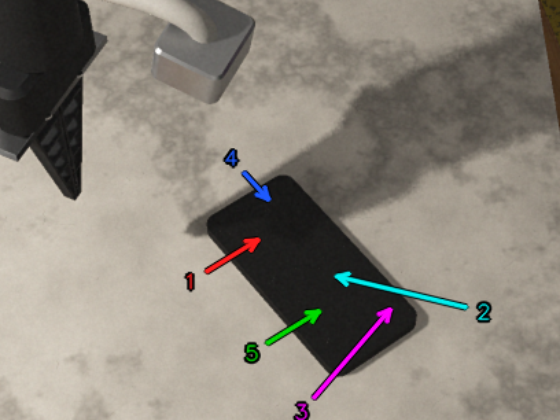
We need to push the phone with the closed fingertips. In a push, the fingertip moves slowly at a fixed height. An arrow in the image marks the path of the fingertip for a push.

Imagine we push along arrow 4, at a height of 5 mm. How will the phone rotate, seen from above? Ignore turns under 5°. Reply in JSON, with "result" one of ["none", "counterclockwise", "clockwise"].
{"result": "none"}
